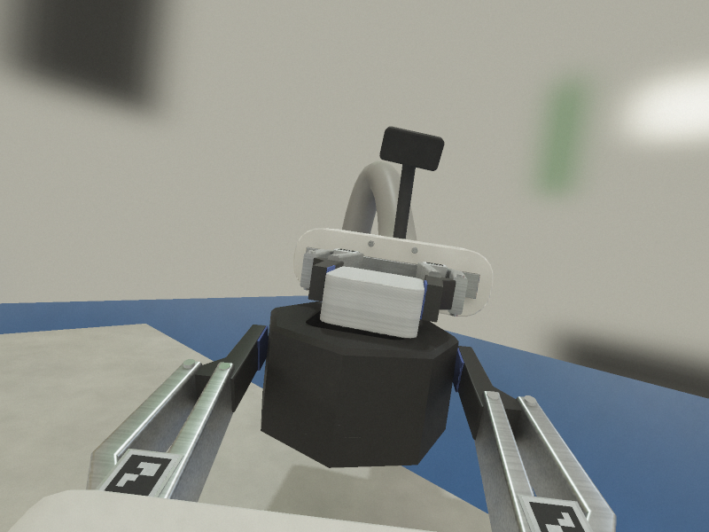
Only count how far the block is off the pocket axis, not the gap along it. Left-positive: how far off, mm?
-6 mm
